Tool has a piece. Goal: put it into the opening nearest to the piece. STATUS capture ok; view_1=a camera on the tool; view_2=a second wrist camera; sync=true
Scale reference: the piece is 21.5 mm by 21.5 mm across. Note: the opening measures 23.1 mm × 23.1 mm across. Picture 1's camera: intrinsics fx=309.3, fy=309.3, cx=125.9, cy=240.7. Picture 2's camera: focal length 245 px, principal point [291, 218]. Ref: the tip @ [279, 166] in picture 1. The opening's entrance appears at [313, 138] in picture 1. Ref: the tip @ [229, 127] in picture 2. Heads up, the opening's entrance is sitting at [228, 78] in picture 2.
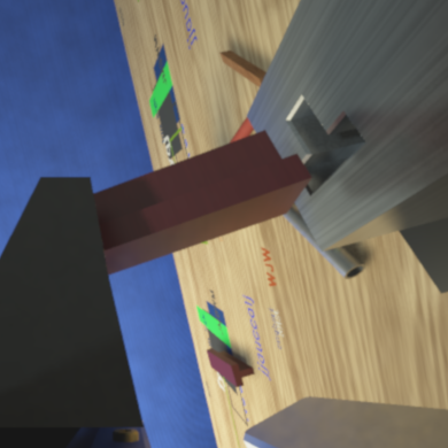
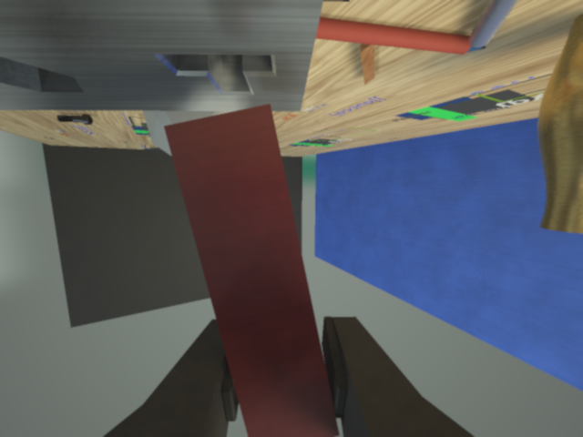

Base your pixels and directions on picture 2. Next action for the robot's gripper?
Swing the piece's tail end 11° to the left and 4° away from the viewer, pivoting on its tip. Move the piece 5.7 mm away from the viewer. Then slide it straight in.
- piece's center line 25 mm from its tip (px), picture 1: [194, 196]
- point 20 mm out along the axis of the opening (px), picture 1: [249, 153]
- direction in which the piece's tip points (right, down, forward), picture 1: [0.94, -0.33, -0.08]
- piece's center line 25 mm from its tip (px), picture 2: [252, 227]
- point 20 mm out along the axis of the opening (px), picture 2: [231, 159]
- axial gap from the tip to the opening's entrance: 12.9 mm
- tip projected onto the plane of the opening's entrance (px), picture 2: [226, 69]
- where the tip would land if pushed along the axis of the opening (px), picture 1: [320, 156]
